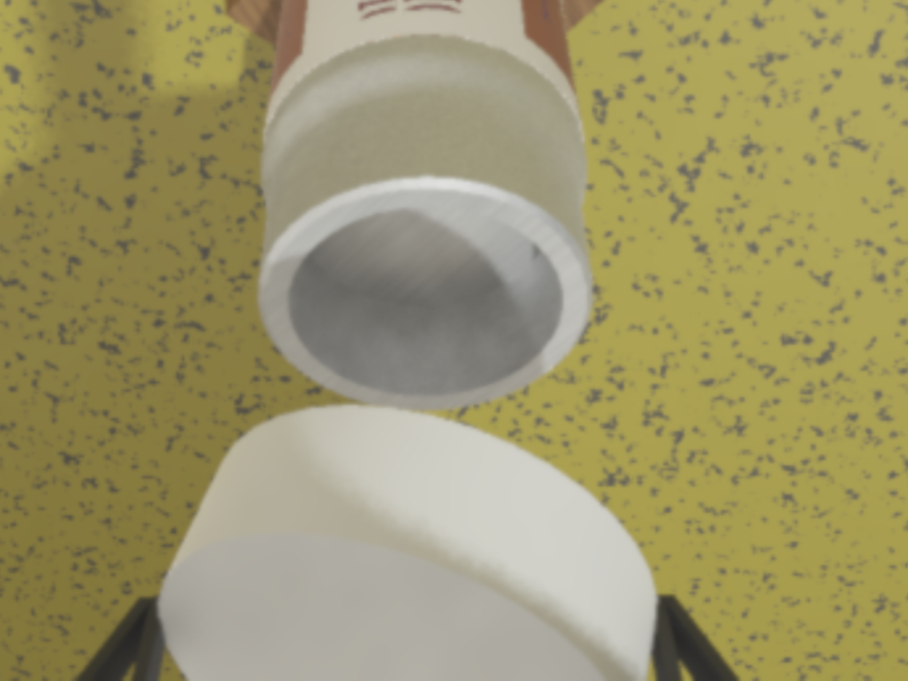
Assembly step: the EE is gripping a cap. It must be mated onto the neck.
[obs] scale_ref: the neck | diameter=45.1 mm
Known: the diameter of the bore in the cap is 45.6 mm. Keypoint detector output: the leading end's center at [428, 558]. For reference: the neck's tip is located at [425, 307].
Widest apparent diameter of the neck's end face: 321 px
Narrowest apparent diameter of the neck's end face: 221 px
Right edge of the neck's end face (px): [586, 305]
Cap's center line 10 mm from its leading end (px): [402, 641]
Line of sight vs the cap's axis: 59°
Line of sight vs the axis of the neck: 48°
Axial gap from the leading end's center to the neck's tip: 38.6 mm
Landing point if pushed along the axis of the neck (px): [425, 296]
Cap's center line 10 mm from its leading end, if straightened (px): [429, 645]
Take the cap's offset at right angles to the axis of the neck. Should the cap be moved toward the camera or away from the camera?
away from the camera
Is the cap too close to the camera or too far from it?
Too close
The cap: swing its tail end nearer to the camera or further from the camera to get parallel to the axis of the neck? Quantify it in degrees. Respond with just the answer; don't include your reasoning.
0°
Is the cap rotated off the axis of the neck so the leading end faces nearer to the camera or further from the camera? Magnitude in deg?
0°
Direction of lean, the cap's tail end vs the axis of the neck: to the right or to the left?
Left
